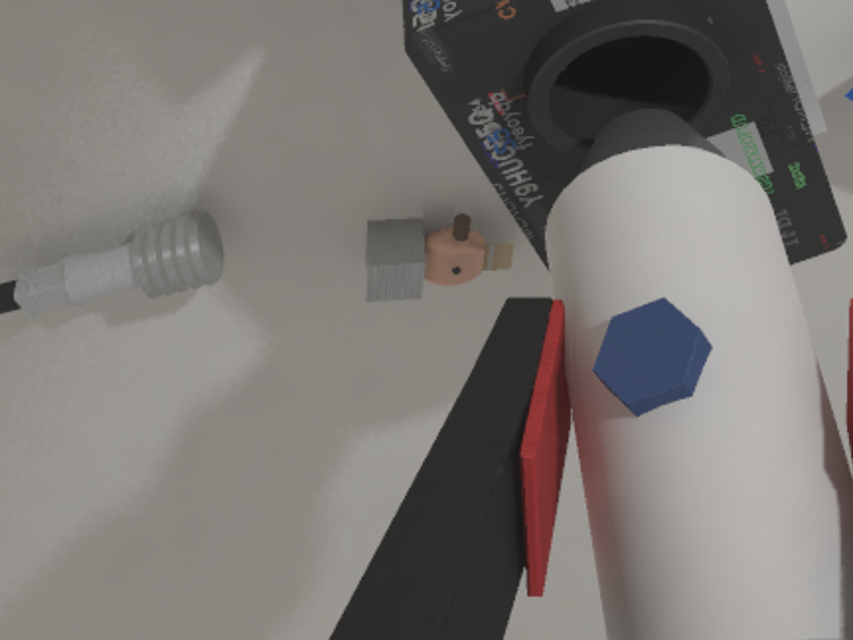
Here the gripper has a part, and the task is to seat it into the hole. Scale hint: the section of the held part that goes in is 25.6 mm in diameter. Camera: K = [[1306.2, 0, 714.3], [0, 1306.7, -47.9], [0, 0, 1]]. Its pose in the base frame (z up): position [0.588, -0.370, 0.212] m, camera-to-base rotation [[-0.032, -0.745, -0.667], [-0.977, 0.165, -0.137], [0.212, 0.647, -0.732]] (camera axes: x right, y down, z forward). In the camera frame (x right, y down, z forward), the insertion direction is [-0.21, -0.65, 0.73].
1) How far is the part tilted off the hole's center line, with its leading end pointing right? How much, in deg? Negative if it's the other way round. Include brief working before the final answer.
Leading end at (641, 141)
50 mm back along its center line: (706, 426)
If it were straight, that would be at (706, 426)
The difference has a component of 0.0 px right
At about 7.61 px/mm, that's 0.0 / 7.61 = 0.0 mm
Its rear end leans asin(0.0 / 50) = 0° that way
Answer: 0

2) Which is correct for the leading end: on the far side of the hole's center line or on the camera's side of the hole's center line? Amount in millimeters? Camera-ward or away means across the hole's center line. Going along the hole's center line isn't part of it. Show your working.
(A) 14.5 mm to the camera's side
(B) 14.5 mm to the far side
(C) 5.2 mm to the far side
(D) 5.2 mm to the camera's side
Leading end at (641, 141), hole at (630, 96)
Gap along the axis ≈ 5.2 mm
Pushed straight in, it lands at (635, 117)
Its miss has a component of 21.4 px away from the camera
Scale that way ≈ 4.13 px/mm
Offset = 21.4 / 4.13 = 5.2 mm
Answer: C

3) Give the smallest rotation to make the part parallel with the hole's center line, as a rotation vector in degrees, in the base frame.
[0, 0, 0]

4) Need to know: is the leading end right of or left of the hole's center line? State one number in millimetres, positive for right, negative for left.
0.0

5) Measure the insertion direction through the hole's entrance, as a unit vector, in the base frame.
[0.00, 0.00, -1.00]

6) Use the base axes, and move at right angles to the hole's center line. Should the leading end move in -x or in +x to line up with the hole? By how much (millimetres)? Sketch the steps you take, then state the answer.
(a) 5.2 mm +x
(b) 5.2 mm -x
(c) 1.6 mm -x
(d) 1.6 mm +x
Move right ≈ 0.0 mm, along [0.08, -1.00, 0.00]
Move away from the camera ≈ -5.2 mm, along [-1.00, -0.08, 0.00]
x: 0.0 × 0.08 + -5.2 × -1.0 = 5.2 mm
Answer: a

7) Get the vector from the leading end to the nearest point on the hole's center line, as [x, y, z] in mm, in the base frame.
[5.2, 0.4, 0.0]

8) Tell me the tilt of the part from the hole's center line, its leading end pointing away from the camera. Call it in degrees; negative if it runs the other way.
0

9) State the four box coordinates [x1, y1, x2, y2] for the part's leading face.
[593, 108, 688, 173]

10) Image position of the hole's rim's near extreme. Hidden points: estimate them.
(618, 41)

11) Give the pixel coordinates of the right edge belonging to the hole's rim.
(709, 78)

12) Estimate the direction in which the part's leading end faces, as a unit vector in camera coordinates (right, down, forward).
[-0.21, -0.65, 0.73]

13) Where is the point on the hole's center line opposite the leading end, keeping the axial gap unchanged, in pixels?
(636, 120)
